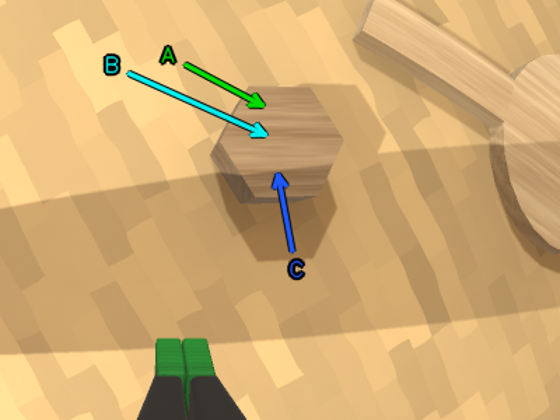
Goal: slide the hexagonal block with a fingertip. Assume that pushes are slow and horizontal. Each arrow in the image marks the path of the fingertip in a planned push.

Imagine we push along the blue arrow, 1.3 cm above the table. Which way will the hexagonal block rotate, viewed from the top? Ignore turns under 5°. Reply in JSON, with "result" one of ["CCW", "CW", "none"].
{"result": "none"}
